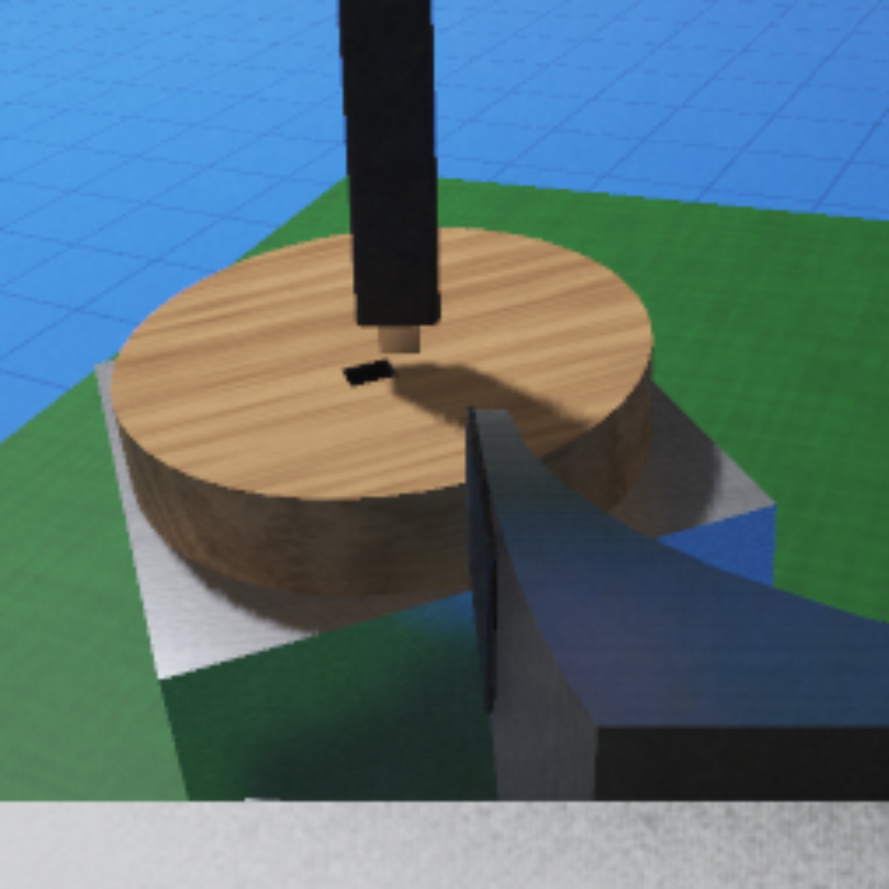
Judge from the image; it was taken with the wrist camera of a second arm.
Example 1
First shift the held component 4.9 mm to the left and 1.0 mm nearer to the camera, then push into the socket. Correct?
Not yet. Swing the held component's rear end 4° to the left, pivoting on its tip. Turn it 19° anticlockwise, as seen from its rear end. Then make that move, and slide it straight in.
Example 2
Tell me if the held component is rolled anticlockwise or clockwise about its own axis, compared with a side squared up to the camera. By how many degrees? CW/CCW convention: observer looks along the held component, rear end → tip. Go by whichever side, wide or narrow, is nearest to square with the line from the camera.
Unclear from this view: somewhere between 36° clockwise and 5° anticlockwise. A closer look or another angle would help.
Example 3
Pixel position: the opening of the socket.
(369, 372)
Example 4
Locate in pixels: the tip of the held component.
(399, 346)
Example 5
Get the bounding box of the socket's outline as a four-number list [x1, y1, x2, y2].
[343, 359, 396, 385]
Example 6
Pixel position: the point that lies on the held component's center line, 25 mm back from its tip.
(393, 188)
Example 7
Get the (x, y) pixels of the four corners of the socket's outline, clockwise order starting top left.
(343, 369), (386, 359), (396, 375), (352, 385)
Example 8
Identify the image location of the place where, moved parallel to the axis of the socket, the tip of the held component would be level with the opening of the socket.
(401, 365)
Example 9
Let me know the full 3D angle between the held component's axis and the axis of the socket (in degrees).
4°
